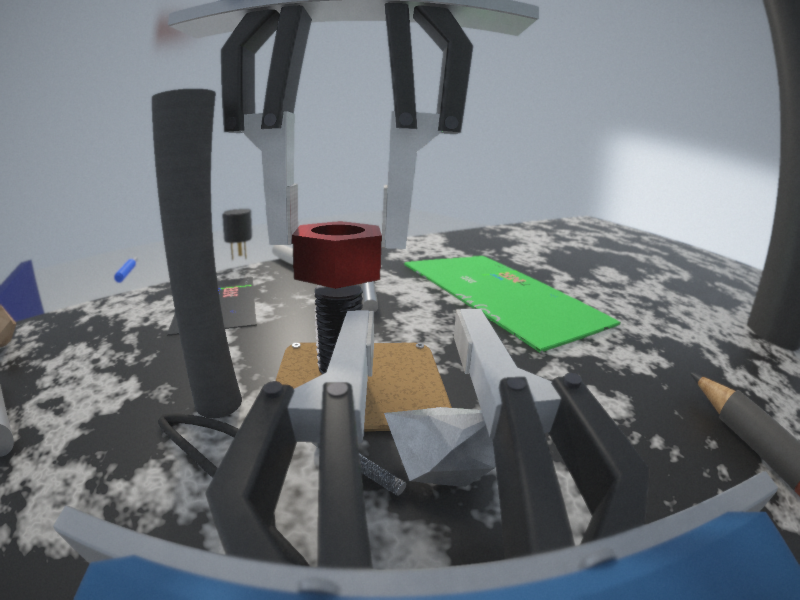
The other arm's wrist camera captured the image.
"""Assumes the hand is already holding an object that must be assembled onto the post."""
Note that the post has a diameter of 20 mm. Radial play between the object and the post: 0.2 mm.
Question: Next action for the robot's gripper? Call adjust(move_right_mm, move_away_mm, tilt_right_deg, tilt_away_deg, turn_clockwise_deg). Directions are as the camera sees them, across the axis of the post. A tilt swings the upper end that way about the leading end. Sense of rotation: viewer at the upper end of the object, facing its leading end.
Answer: adjust(0.1, 0.2, 0, 0, 0)
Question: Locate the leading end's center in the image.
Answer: (338,272)
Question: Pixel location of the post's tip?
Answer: (338,288)
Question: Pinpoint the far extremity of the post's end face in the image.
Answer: (338,280)
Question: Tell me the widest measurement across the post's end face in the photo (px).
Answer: 45 px
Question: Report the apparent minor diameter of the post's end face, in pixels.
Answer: 16 px
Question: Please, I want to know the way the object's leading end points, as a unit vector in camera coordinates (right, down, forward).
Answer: [-0.05, 0.92, 0.39]
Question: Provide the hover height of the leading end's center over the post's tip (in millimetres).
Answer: 7 mm
